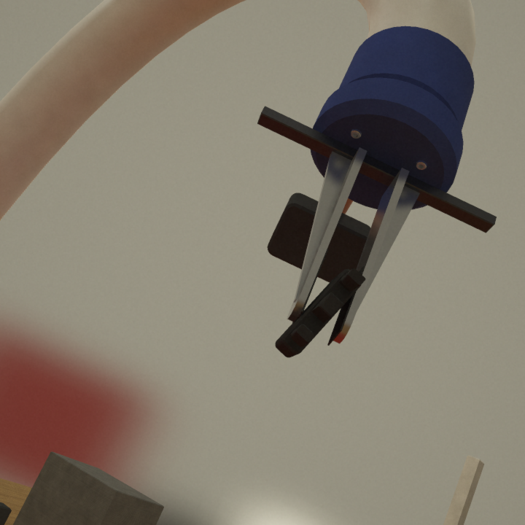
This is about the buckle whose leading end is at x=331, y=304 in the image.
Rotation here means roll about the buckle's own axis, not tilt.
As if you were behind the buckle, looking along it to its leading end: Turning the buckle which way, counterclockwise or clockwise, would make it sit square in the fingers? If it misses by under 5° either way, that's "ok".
Clockwise
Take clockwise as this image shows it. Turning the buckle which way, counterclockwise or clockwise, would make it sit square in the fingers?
Counterclockwise
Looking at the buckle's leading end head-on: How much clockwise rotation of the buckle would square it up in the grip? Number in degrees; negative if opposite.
-18
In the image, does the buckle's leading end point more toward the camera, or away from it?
Toward
